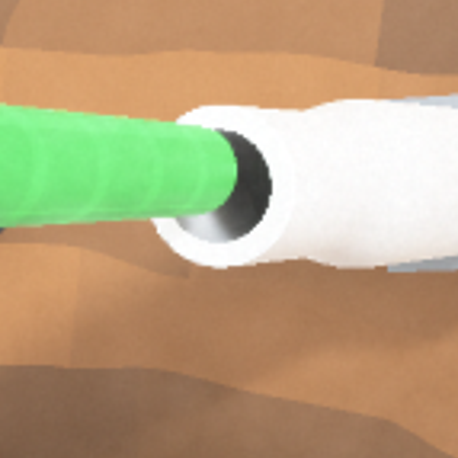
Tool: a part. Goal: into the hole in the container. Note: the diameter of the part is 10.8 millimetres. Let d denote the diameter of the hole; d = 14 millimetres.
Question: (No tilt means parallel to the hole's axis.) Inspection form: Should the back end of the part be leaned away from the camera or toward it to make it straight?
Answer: The back end should be leaned 7.4° away from the camera.
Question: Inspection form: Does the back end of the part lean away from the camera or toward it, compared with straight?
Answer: The back end leans 7.4° toward the camera.
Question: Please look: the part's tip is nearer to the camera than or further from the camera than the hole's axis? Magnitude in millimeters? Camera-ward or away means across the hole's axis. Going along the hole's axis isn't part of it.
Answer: 0.5 mm further
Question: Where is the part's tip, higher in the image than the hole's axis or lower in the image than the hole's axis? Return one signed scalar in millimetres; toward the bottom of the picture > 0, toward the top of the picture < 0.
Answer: -1.9
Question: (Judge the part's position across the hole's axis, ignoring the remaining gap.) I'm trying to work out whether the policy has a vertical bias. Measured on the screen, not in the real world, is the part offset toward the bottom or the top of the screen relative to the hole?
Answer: Top
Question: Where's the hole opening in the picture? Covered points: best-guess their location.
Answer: (217, 186)
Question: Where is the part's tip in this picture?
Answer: (192, 170)
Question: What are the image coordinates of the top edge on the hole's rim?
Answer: (217, 128)
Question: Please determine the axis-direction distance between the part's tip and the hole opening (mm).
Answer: 7.2
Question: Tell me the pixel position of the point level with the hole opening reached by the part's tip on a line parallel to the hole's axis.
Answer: (214, 170)
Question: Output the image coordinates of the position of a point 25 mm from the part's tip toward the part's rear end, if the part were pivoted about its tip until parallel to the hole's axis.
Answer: (107, 170)
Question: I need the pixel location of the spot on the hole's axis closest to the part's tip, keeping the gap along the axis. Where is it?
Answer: (196, 186)
